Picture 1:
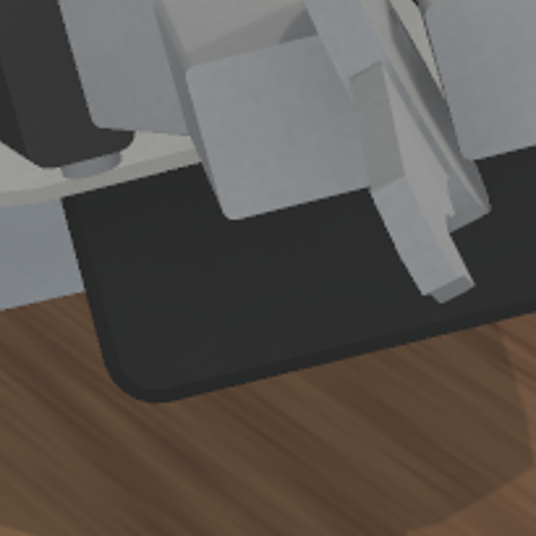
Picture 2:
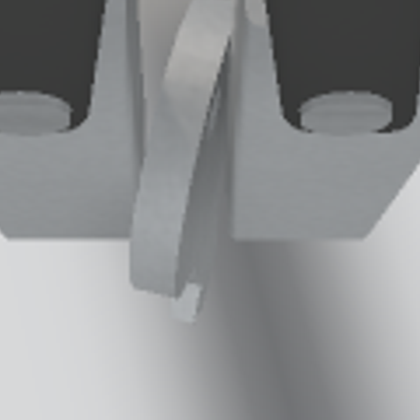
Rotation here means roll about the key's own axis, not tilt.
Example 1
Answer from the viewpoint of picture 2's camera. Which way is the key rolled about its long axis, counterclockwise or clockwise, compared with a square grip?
clockwise
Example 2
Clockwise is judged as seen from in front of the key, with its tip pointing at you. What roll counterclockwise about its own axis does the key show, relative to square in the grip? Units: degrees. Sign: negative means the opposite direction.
+14.6
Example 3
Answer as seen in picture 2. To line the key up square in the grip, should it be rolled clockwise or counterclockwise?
counterclockwise
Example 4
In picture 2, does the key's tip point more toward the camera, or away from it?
away
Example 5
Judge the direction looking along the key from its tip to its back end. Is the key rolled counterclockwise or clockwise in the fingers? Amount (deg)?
14.6 degrees counterclockwise
